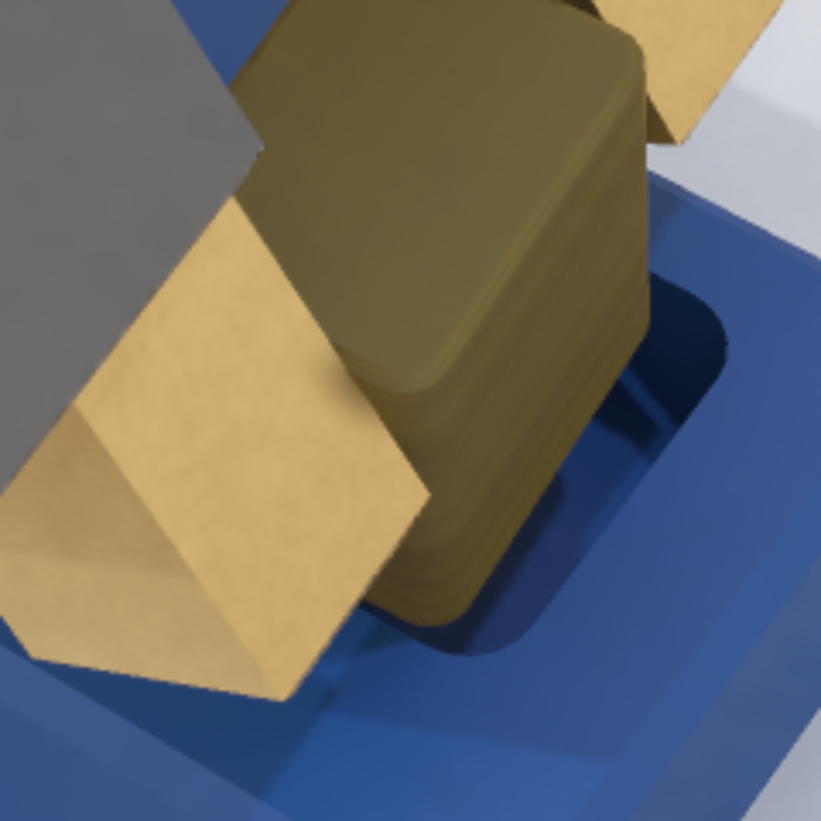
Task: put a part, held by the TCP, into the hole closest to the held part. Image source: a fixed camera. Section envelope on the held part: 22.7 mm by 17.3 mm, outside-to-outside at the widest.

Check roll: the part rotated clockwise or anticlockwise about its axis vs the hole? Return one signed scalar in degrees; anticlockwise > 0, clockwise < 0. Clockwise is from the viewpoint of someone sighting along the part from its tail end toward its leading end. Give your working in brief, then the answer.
Across its leading end, its midline runs from [286, 338] to [546, 470]
Matched to the hole, that would run from [290, 334] to [543, 474]
So it's rolled about 2° anticlockwise
=> 2

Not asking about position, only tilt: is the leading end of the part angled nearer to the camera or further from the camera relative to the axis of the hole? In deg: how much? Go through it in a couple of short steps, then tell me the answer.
Leading end at [415, 403]
20 mm back along its center line: [394, 210]
If it were straight, that would be at [414, 180]
The difference has a component of 28.7 px nearer to the camera
At about 16.58 px/mm, that's 28.7 / 16.58 = 1.7 mm
Its tail end leans asin(1.7 / 20) = 5° that way, so its leading end points further from the camera
=> 5 deg further

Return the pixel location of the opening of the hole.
[459, 408]

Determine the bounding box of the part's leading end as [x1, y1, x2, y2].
[180, 188, 647, 630]

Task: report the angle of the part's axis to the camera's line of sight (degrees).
28

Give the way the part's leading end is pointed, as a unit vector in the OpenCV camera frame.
[0.10, 0.51, 0.85]

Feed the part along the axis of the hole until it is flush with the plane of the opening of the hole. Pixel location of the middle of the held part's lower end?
[415, 416]

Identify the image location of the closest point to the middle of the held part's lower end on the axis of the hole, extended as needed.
[459, 396]
